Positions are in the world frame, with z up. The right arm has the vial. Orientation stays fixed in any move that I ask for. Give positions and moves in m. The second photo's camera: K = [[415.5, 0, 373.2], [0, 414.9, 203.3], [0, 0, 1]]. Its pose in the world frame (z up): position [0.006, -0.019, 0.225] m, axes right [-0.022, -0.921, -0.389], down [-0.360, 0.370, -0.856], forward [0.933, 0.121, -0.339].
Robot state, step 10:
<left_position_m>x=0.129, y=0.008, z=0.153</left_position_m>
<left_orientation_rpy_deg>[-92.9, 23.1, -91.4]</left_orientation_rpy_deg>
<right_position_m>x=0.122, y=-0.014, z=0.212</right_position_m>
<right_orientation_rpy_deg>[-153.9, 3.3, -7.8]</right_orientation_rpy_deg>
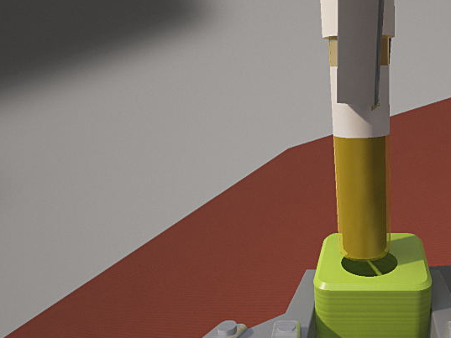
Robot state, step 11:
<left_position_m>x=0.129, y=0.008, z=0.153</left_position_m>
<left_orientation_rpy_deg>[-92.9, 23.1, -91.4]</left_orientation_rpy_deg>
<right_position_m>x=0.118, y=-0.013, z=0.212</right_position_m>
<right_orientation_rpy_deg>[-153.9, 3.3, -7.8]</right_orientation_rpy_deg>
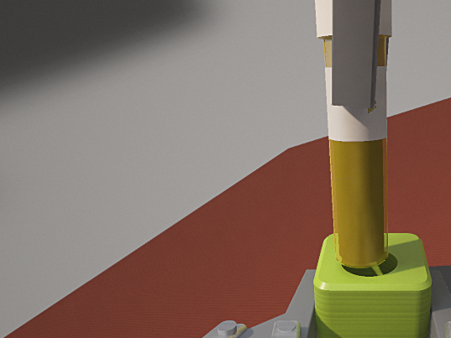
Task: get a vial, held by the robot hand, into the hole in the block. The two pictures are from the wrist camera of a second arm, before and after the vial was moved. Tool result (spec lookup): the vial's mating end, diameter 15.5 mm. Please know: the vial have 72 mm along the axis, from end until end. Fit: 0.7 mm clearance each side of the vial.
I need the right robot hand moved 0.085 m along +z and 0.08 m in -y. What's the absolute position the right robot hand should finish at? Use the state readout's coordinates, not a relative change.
x=0.118, y=-0.093, z=0.297

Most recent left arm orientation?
[-92.9, 23.1, -91.4]

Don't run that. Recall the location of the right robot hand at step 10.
x=0.122, y=-0.014, z=0.212
